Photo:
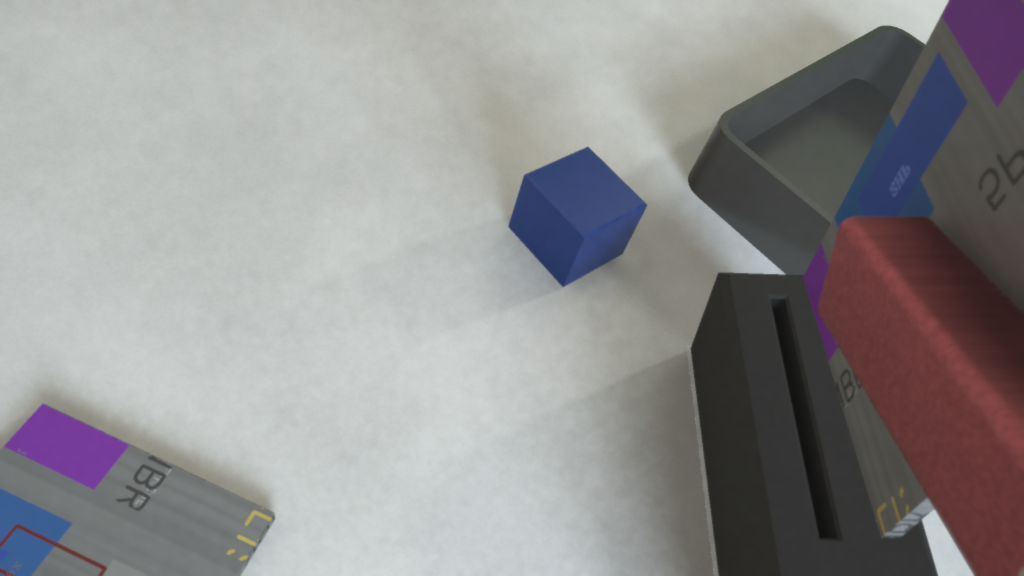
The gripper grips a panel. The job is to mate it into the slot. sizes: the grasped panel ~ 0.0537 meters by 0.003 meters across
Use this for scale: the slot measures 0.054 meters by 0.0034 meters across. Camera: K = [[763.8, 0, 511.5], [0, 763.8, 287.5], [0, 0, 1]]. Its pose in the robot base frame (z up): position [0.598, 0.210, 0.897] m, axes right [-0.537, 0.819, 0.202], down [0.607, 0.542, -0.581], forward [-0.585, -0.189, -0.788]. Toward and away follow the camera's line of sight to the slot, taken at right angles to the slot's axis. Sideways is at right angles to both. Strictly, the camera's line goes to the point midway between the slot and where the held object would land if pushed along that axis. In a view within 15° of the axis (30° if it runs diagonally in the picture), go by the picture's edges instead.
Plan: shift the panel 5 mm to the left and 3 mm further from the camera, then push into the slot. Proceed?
Not yet. Turn the panel 2 degrees clockwise, as seen from its tail end. Then make that move, and guide it straight in.
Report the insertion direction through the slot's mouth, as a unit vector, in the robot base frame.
[-0.10, 0.17, -0.98]
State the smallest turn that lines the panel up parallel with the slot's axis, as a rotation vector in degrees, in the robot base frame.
[0, 2, 0]
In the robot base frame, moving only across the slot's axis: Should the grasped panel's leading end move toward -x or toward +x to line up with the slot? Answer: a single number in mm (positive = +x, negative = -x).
-4
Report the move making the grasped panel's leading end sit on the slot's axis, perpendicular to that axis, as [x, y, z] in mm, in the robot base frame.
[-3.6, -4.7, -0.4]
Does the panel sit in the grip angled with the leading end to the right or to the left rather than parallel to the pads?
left
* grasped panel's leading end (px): (845, 392)
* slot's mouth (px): (801, 404)
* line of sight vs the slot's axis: 35 degrees
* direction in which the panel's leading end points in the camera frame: [-0.03, 0.61, 0.79]
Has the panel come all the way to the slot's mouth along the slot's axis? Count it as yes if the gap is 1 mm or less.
no
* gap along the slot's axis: 15 mm
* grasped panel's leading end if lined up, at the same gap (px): (826, 365)
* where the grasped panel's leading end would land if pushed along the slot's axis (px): (817, 429)
